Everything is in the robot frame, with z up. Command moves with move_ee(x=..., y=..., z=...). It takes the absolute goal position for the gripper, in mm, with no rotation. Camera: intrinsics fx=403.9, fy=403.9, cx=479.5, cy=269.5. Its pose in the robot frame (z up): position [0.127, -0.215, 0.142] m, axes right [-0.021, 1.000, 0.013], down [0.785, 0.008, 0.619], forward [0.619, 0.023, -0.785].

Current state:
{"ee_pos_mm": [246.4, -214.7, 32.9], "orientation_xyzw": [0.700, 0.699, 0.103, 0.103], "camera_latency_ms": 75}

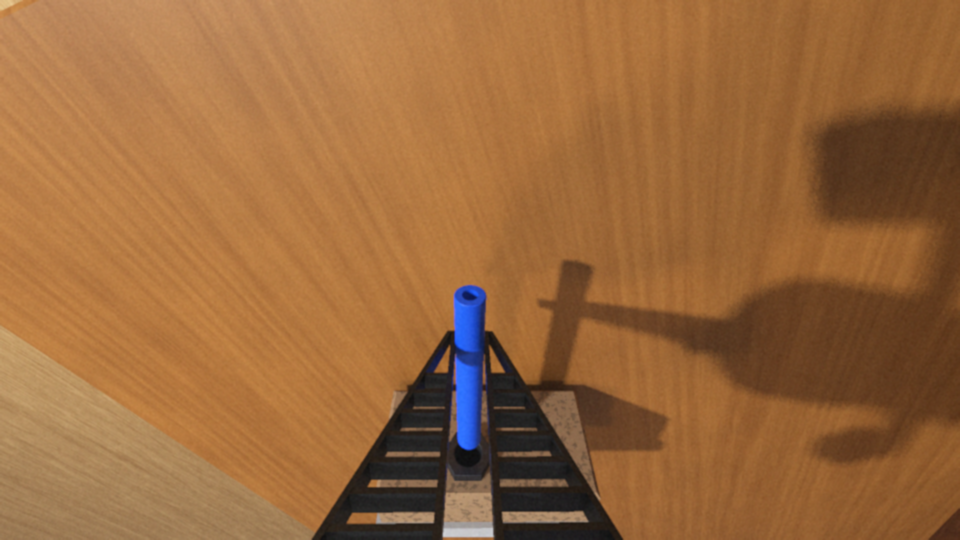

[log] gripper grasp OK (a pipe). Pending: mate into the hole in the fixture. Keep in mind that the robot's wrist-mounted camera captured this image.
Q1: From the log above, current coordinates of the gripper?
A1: [246.4, -214.7, 32.9]
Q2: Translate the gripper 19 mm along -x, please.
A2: move_ee(x=227.4, y=-214.7, z=32.9)
